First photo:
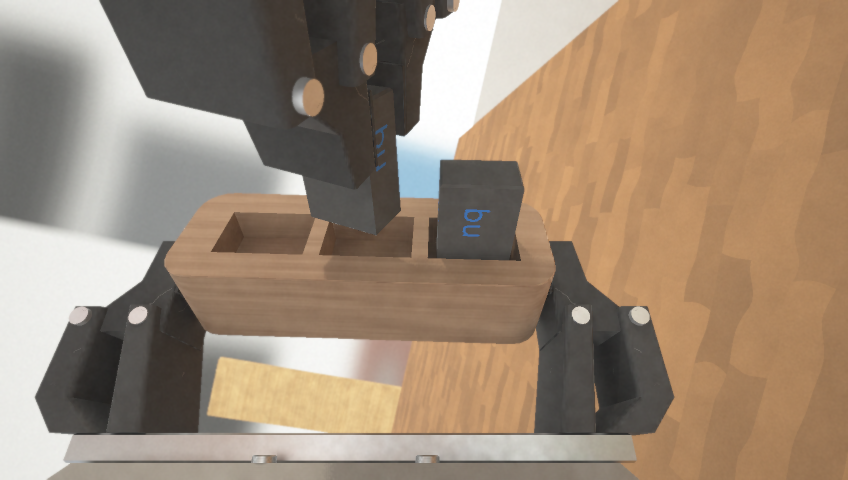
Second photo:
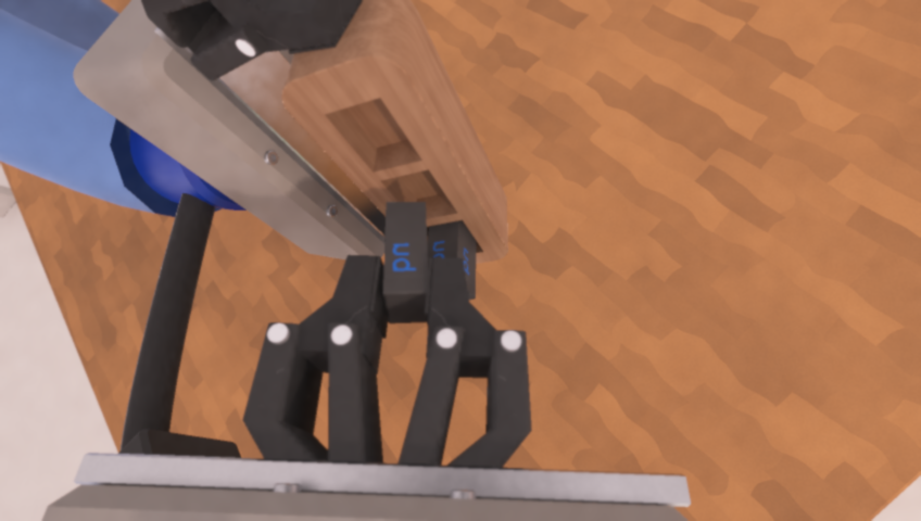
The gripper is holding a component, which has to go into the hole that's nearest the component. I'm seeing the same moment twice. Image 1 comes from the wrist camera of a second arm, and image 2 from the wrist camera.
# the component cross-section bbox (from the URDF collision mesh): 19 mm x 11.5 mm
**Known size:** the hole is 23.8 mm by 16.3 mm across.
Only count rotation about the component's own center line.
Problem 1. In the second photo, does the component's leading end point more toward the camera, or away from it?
Away

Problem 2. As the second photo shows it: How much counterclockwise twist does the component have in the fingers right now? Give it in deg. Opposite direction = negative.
-4

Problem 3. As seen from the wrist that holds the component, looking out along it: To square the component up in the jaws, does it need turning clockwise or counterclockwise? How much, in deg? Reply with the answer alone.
4° counterclockwise

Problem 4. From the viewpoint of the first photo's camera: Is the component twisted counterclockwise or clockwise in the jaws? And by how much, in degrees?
4° clockwise

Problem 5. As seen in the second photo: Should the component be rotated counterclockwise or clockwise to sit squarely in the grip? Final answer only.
Counterclockwise
